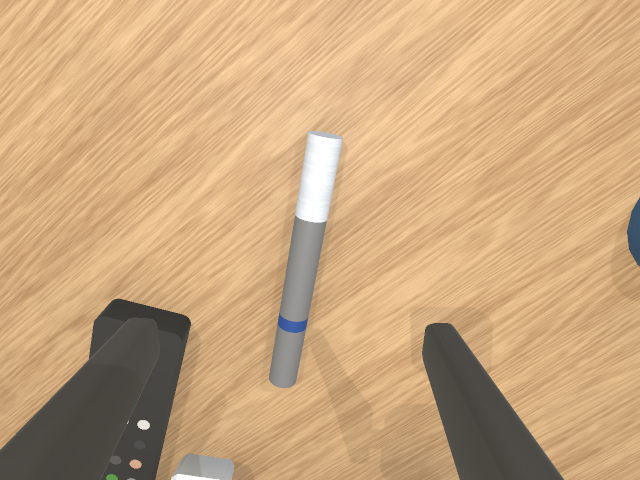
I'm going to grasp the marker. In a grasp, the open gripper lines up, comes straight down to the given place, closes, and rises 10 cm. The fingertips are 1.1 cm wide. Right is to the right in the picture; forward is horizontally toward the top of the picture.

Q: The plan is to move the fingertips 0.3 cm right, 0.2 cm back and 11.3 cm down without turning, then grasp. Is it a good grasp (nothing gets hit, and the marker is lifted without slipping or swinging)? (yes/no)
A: no

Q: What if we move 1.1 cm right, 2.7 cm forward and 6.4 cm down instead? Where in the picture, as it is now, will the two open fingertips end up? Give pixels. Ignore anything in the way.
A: [244, 161] and [420, 165]

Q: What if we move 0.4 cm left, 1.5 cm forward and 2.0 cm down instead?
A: [162, 241] and [396, 246]

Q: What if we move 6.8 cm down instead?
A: [220, 230] and [381, 234]

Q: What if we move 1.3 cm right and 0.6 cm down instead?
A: [221, 321] and [471, 325]
